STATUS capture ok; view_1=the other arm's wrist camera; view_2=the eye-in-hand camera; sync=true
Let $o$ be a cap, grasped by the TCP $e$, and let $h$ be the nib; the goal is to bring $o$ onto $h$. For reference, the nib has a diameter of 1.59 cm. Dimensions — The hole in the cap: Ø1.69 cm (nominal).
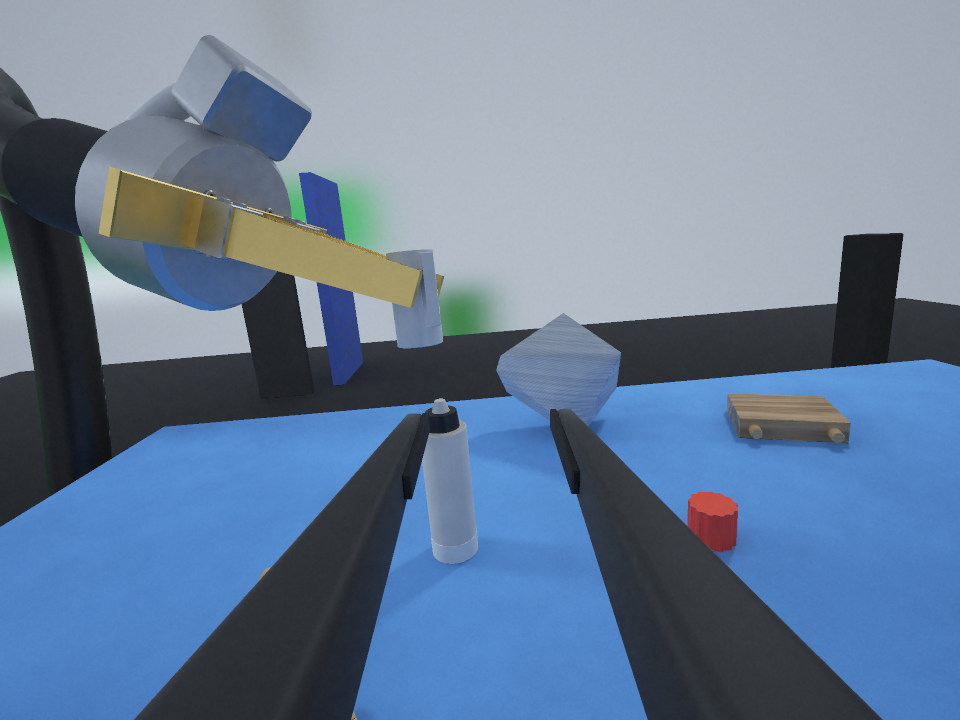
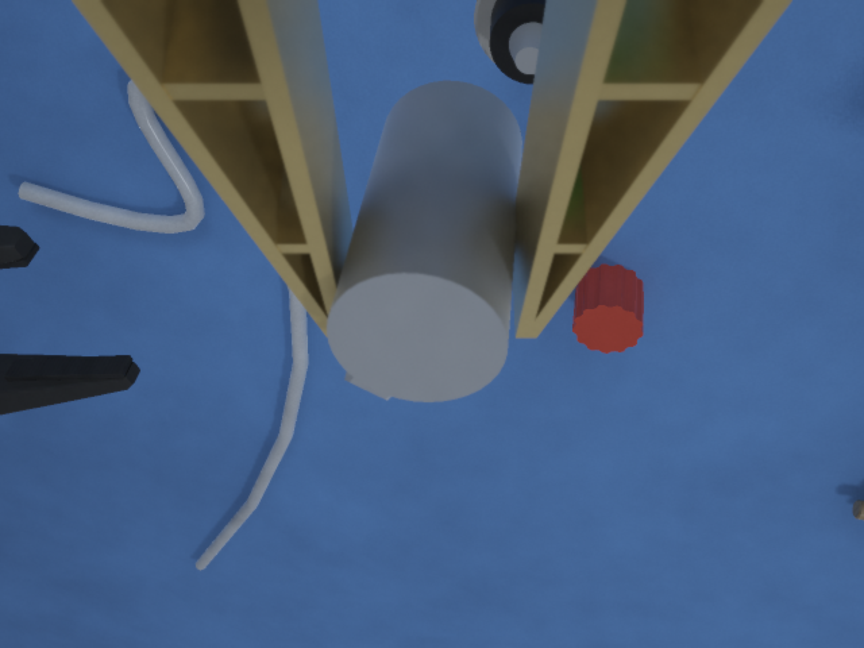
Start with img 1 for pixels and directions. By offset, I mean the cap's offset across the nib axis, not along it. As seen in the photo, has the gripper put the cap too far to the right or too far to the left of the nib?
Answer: It has put it too far to the left.

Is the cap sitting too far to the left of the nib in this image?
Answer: Yes

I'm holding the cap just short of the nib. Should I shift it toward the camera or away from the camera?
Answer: I should shift it away from the camera.

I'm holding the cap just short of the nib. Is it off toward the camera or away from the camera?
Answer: It's off toward the camera.

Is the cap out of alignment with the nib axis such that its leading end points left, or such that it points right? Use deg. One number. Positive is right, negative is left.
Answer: 1

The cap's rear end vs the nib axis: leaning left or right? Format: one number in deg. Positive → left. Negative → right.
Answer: 1

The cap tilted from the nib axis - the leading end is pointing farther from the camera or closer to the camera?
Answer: Closer

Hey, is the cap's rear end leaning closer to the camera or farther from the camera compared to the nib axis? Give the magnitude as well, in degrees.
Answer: Farther, 4°
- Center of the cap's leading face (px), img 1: (420, 344)
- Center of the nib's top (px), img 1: (439, 400)
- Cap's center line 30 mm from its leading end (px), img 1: (411, 272)
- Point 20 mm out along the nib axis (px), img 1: (434, 357)
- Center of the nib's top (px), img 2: (530, 61)
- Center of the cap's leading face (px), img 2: (452, 143)
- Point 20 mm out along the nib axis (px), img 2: (516, 131)
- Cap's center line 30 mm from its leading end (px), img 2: (425, 290)
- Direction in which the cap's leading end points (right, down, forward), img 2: [0.11, -0.69, 0.71]
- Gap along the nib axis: 27.8 mm
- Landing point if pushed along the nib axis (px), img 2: (479, 43)
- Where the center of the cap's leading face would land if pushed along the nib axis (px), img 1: (427, 406)
